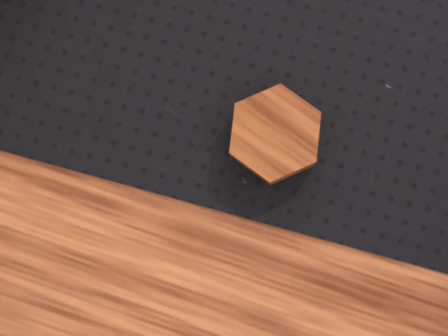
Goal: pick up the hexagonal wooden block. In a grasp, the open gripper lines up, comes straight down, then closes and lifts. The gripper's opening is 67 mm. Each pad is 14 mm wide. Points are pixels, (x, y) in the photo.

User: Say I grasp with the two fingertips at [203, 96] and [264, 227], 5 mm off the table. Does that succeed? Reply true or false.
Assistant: false
